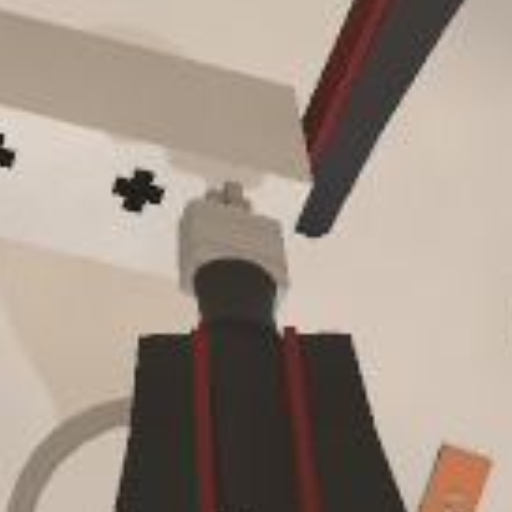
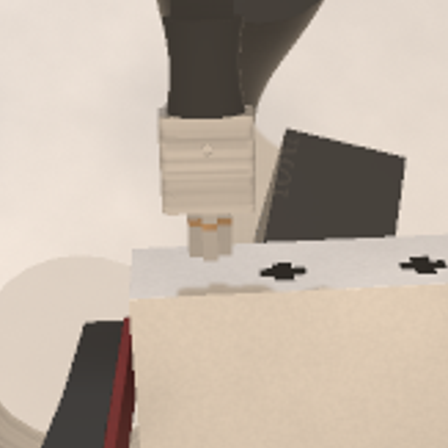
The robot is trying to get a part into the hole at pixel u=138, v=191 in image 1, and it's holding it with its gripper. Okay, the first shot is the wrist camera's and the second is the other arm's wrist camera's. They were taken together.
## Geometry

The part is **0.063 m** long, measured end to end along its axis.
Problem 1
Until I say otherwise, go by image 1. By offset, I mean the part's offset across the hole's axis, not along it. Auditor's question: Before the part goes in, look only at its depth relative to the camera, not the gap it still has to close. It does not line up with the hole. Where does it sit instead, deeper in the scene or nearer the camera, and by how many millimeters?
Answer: Nearer the camera, 1 mm

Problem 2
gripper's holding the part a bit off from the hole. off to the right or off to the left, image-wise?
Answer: to the right

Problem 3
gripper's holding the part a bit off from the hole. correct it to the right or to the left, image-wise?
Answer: to the left

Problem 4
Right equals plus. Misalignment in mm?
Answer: 12 mm

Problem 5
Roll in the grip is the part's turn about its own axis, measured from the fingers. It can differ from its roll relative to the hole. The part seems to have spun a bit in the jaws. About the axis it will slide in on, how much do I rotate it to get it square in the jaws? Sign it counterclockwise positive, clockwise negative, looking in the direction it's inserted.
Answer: 19°

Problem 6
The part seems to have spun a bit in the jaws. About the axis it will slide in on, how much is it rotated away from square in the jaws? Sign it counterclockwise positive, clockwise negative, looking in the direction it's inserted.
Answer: -19°
